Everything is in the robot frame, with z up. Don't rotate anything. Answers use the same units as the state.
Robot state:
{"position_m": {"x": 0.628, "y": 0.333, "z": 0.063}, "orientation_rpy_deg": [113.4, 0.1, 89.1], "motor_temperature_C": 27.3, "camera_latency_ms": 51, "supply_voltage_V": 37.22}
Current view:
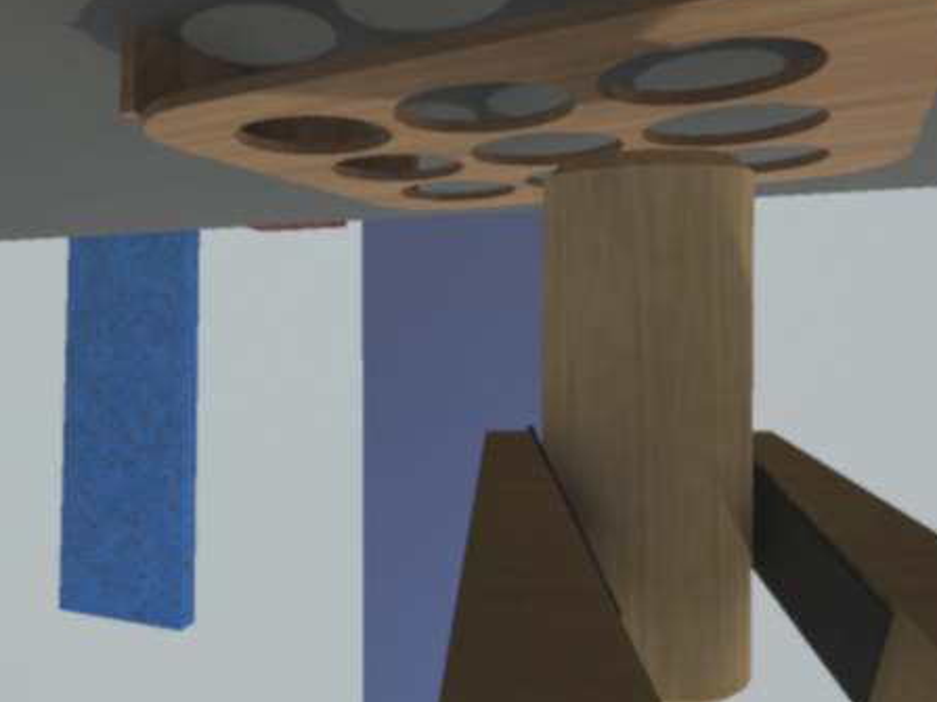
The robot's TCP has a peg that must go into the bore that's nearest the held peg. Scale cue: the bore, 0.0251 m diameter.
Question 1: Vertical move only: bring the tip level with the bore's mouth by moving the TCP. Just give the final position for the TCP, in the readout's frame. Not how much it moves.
{"x": 0.628, "y": 0.333, "z": 0.053}
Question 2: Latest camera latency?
51 ms
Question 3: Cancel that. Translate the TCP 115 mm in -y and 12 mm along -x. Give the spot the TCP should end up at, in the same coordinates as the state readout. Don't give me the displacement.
{"x": 0.616, "y": 0.218, "z": 0.063}
